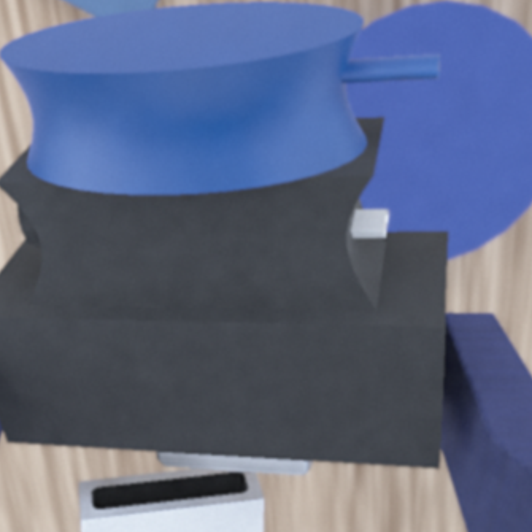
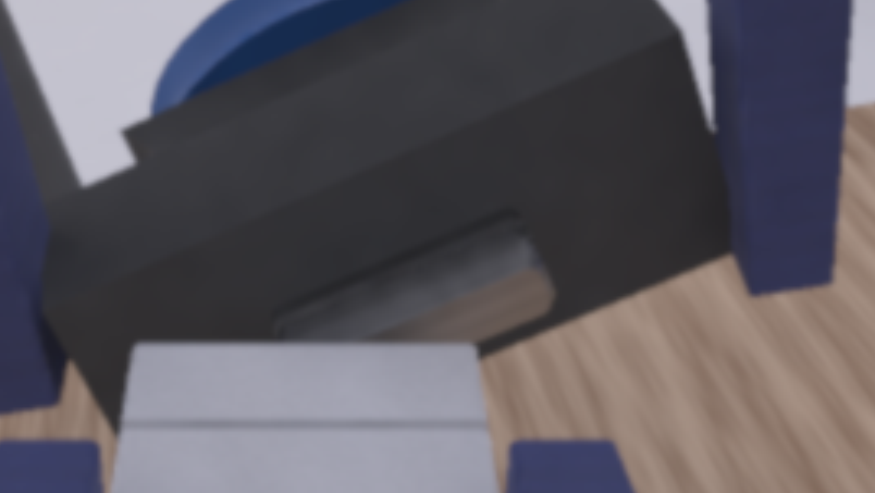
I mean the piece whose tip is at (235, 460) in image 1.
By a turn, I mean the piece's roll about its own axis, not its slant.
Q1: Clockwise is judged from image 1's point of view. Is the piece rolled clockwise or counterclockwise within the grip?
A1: clockwise
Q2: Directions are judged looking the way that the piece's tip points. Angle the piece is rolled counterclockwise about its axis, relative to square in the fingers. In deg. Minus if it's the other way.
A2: -12
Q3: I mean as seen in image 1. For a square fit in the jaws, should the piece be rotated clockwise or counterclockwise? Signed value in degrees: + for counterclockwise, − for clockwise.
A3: 12
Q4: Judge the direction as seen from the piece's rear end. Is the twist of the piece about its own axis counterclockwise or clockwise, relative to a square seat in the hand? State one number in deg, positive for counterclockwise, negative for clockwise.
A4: -12
